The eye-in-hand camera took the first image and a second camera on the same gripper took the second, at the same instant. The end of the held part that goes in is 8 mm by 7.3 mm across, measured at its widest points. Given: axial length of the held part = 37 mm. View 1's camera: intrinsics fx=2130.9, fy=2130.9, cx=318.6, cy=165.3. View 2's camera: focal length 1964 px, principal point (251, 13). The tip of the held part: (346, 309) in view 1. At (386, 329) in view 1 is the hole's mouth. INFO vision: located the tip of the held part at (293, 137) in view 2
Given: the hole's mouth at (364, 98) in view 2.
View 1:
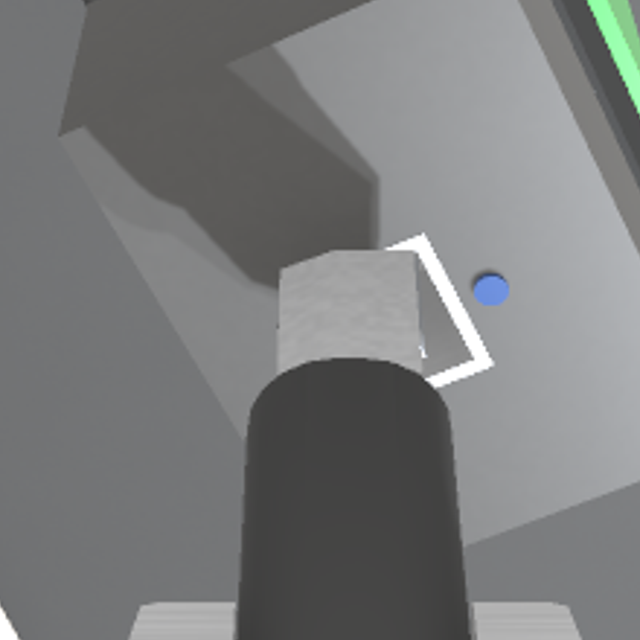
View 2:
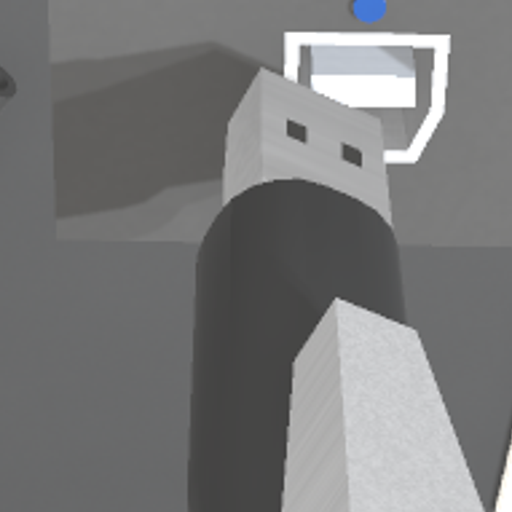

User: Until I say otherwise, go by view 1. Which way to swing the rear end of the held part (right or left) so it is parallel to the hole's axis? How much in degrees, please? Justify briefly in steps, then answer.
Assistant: Tip at (346, 309)
20 mm back along its center line: (351, 539)
If it were straight, that would be at (351, 539)
The difference has a component of 0.0 px left
At about 21.08 px/mm, that's 0.0 / 21.08 = 0.0 mm
Its rear end leans asin(0.0 / 20) = 0° that way
So: 0 deg
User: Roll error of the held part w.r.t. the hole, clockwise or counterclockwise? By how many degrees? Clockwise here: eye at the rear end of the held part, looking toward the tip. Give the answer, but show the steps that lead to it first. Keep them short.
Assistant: Across its tip, its midline runs from (280, 309) to (412, 309)
Matched to the hole, that would run from (287, 333) to (406, 285)
So it's rolled about 26° clockwise
So: Clockwise, 26 deg
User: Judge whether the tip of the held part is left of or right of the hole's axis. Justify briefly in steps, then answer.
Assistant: Tip at (346, 309), hole at (386, 329)
Gap along the axis ≈ 3.8 mm
Pushed straight in, it lands at (345, 273)
Its miss has a component of 38.8 px left
Scale that way ≈ 17.35 px/mm
Offset = 38.8 / 17.35 = 2.2 mm
So: Left
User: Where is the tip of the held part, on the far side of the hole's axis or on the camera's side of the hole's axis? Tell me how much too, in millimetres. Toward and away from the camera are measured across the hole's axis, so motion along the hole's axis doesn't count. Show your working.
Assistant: View 1: tip at (346, 309), hole at (386, 329)
View 2: tip at (293, 137), hole at (364, 98)
Let g be the gap along the axis, d the offset away from view 1's camera, and s the offset to the right in view 1
s ≈ -2.2 mm
In view 1 it looks -1.2 mm out along the axis: 0.55 g + 0.83 d + 0.01 s = -1.2
In view 2 it looks -4.5 mm across the axis (right is positive): 0.86 d + 0.51 s = -4.5
Solving: g = 3.8 mm, d = -3.9 mm
So: Camera's side, 3.9 mm
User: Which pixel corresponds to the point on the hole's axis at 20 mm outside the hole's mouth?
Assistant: (397, 550)
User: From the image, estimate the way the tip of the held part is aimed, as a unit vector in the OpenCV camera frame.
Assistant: [0.00, -0.49, 0.87]
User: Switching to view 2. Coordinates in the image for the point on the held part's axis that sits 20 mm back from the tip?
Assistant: (300, 348)
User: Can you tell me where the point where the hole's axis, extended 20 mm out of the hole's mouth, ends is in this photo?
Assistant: (383, 296)
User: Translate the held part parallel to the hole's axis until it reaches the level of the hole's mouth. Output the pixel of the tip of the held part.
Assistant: (291, 104)
